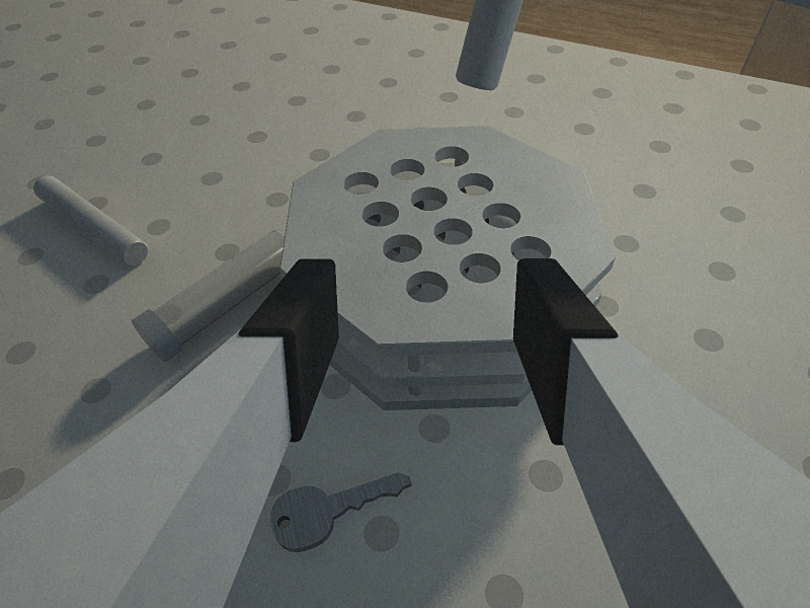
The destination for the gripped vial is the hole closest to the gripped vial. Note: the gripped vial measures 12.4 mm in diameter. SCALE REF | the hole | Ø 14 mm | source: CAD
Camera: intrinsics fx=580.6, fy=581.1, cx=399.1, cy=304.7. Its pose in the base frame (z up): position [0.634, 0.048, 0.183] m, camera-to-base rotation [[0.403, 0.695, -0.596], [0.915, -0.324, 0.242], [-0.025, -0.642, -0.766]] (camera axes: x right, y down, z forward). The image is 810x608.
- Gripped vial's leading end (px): (475, 84)
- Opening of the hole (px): (453, 231)
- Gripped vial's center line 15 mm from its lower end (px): (491, 27)
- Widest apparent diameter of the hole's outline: 39 px
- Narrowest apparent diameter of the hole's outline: 26 px
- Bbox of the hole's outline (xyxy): [433, 218, 472, 244]
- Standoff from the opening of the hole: 56 mm
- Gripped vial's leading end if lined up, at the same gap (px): (461, 85)
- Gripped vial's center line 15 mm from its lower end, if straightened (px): (479, 31)

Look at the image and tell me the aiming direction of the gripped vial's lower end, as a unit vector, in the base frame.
[0.18, -0.34, -0.93]

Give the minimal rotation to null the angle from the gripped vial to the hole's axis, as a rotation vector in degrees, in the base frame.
[20, 10, 0]

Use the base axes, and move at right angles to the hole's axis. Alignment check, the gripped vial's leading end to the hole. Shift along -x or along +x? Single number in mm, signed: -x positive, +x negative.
1

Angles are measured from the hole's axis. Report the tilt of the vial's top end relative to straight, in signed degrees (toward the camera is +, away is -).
-19°

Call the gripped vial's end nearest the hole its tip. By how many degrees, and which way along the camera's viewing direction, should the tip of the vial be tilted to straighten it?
19° away from the camera

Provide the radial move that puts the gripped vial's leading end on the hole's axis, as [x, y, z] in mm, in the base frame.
[-1.1, -3.8, 0.0]

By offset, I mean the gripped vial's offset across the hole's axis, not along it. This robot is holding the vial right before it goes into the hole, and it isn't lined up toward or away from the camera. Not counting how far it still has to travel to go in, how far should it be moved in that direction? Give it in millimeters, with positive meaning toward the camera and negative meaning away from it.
+1 mm

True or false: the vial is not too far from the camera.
False

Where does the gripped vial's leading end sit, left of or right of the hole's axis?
Right

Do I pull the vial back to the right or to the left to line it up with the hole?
left
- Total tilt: 22°
